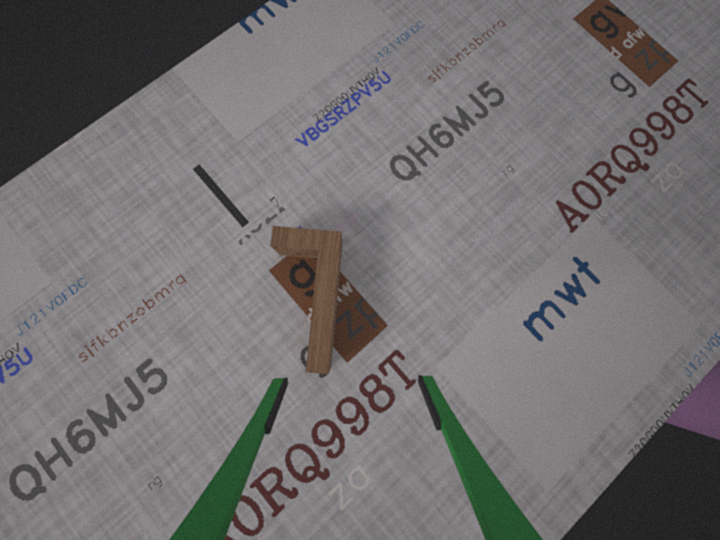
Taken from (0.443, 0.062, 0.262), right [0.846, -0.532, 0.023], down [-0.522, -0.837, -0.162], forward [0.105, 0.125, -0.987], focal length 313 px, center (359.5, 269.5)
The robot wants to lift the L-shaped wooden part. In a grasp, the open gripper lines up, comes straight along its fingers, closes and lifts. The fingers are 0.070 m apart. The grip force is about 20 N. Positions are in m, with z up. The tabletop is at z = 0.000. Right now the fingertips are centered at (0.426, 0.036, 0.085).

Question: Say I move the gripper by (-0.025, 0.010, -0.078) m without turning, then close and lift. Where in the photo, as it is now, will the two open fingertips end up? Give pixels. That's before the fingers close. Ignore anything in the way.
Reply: (274, 369) and (364, 367)

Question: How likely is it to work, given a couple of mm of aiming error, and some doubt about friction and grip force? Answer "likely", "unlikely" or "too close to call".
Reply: too close to call

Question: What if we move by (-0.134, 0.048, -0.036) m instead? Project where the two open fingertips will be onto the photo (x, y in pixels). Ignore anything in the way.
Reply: (75, 422) and (188, 420)

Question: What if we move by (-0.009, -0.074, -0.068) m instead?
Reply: (348, 461) and (445, 458)

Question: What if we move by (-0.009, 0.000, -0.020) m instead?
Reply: (282, 382) and (399, 380)

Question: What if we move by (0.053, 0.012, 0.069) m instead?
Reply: (365, 302) and (565, 300)

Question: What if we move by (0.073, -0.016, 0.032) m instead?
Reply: (431, 335) and (582, 333)

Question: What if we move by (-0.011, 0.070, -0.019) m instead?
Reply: (222, 285) and (334, 284)

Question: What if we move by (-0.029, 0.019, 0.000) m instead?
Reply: (223, 378) and (354, 376)

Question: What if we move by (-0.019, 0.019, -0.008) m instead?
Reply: (245, 367) and (369, 365)
